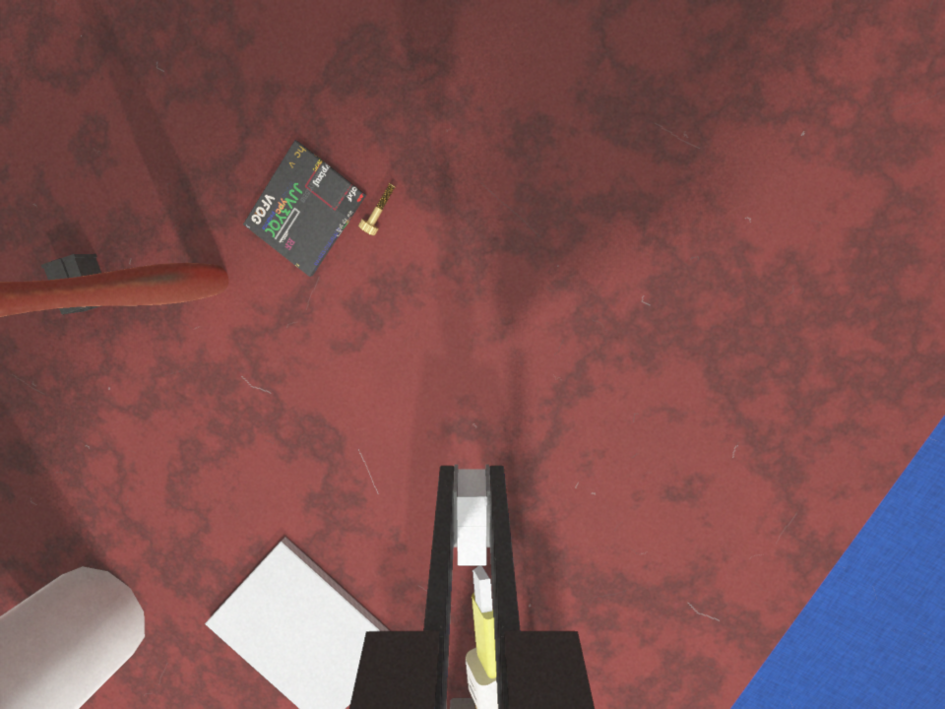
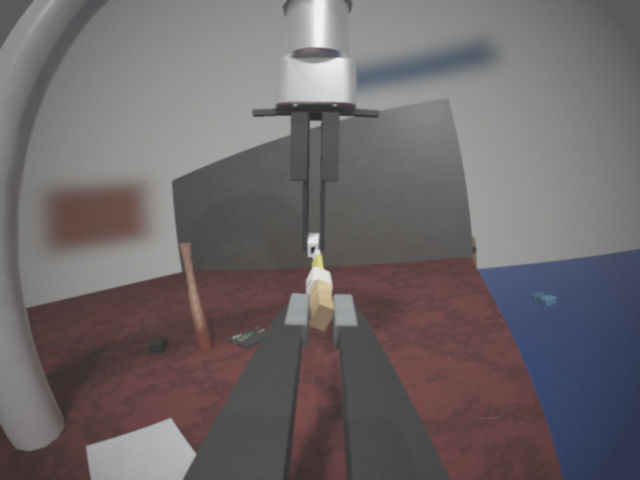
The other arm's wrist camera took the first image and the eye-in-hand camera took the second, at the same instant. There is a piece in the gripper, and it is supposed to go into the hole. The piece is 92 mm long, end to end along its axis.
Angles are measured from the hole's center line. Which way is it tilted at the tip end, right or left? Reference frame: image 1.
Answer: left

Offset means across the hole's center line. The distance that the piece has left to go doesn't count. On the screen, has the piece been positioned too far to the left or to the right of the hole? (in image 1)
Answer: It has been positioned too far to the right.

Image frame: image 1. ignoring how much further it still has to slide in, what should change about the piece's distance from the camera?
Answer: make it farther

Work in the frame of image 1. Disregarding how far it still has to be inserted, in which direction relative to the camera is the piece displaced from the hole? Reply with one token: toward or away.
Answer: toward

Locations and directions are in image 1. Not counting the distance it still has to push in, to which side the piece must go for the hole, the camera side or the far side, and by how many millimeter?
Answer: To the far side, 1 mm.
